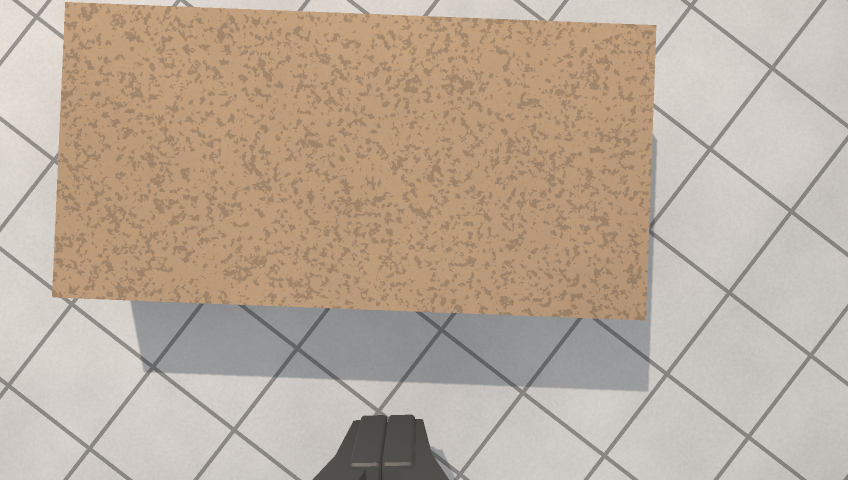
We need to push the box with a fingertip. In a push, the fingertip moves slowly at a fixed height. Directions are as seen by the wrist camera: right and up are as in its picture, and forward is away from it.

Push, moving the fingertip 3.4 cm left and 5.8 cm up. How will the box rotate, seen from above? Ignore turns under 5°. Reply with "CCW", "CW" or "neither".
CW

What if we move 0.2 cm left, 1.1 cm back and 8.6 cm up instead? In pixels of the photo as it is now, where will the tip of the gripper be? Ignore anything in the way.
(377, 116)

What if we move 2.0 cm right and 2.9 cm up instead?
(464, 344)

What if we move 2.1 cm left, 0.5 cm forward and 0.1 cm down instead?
(313, 451)

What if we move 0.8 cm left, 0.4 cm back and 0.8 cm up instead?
(357, 429)
